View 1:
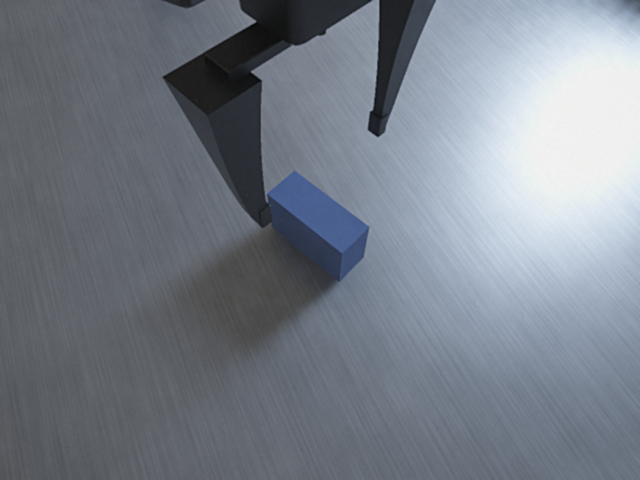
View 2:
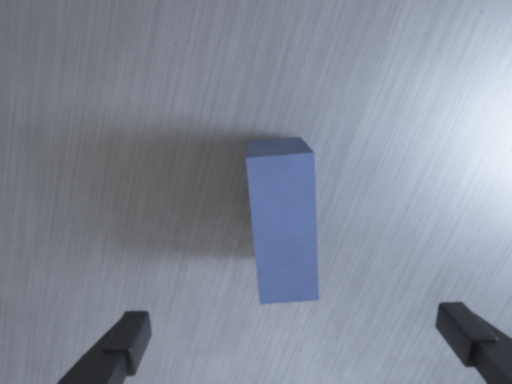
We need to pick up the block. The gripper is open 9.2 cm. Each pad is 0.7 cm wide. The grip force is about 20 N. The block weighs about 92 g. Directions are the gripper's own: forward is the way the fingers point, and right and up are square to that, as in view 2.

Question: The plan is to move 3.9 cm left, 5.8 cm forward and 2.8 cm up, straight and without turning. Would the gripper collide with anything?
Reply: Yes.

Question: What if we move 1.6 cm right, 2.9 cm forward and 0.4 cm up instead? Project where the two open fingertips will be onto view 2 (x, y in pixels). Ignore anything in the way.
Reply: (211, 263) and (439, 257)

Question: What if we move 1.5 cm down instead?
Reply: (157, 359) and (429, 351)
